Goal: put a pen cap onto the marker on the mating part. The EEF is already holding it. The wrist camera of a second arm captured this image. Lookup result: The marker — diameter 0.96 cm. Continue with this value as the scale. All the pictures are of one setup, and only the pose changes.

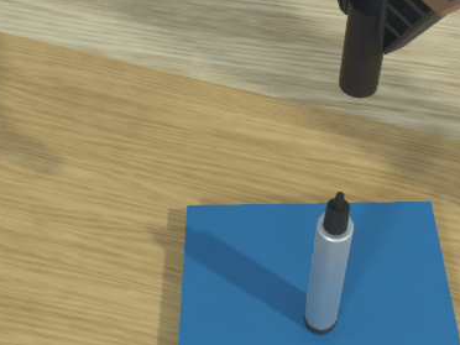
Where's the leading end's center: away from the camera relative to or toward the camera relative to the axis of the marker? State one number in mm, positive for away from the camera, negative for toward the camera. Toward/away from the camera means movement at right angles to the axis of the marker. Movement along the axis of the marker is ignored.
0.0

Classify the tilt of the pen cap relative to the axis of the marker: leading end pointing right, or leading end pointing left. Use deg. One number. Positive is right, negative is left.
0

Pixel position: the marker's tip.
[340, 194]

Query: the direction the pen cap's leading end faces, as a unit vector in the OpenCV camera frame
[-0.09, 0.75, 0.66]

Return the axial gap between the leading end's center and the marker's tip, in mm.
58.9 mm

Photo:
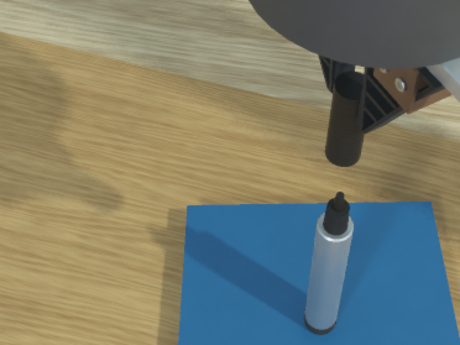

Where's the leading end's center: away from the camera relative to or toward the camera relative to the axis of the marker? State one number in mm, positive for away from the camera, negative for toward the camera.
1.2

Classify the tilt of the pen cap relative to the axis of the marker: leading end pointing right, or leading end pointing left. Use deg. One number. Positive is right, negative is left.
0

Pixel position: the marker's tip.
[340, 194]

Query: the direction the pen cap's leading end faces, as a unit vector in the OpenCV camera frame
[-0.09, 0.74, 0.66]

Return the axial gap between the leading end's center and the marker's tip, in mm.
22.4 mm
